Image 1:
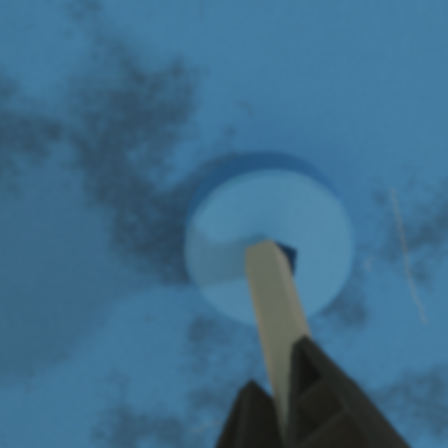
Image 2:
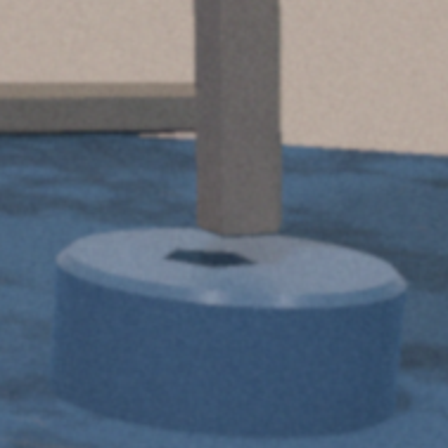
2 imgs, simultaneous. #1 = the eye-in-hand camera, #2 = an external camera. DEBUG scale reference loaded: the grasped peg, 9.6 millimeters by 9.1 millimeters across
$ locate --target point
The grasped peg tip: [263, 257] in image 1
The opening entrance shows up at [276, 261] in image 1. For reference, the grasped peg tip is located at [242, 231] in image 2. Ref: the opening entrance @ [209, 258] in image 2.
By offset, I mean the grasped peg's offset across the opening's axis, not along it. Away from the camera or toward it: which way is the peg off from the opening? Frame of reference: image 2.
away
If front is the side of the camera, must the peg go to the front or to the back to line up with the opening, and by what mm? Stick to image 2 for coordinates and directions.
To the front, 1.8 mm.
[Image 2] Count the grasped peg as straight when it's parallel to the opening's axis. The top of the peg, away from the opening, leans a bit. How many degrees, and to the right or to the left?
5° to the left
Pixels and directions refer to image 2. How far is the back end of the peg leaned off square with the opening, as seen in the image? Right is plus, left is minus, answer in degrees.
-5°
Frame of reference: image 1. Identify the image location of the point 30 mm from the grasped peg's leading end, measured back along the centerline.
[282, 329]
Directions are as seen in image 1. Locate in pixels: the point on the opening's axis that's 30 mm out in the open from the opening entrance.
[287, 323]
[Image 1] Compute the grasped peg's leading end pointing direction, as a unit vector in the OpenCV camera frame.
[-0.13, -0.38, 0.92]
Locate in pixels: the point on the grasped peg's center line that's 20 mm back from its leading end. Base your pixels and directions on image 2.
[240, 51]
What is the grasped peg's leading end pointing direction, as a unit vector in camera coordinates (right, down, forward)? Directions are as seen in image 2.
[0.03, 0.97, 0.22]
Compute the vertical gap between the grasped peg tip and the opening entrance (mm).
3.0 mm
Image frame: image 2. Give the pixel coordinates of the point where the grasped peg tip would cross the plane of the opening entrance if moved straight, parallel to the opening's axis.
[240, 257]
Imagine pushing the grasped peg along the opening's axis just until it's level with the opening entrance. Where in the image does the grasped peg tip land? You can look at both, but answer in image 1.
[262, 252]
